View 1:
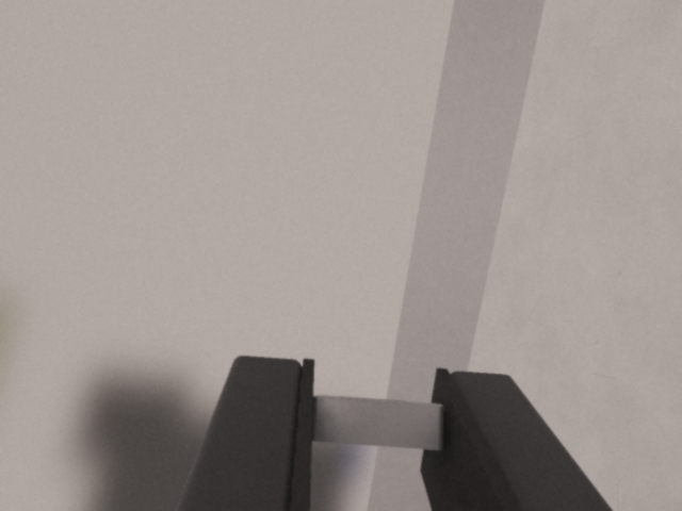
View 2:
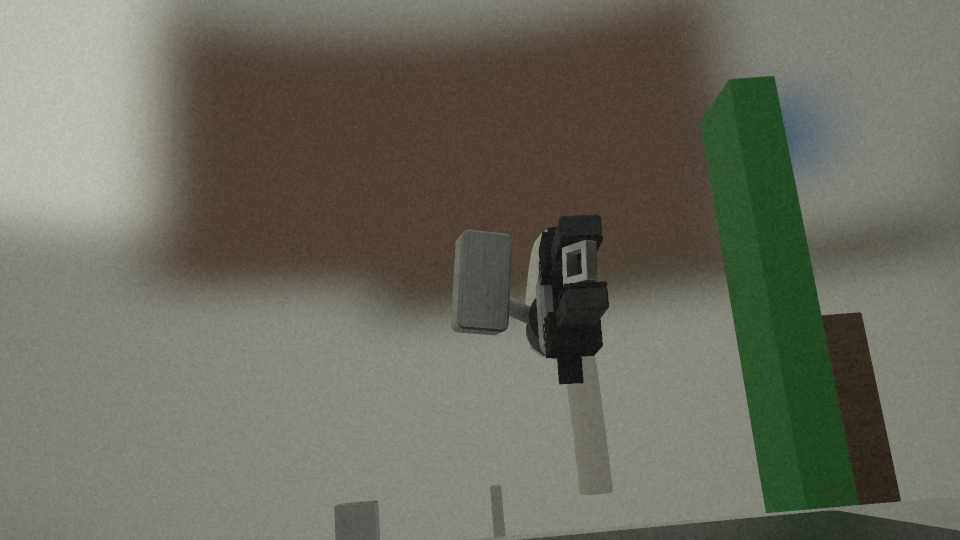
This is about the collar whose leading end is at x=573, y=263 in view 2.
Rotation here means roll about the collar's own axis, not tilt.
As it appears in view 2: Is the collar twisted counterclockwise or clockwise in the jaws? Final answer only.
clockwise

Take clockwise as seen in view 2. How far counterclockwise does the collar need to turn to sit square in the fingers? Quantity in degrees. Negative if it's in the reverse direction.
+4.6

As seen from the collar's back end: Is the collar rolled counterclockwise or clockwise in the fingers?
counterclockwise

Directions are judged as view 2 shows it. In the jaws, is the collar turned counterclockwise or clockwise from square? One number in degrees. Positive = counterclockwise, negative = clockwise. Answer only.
-4.6
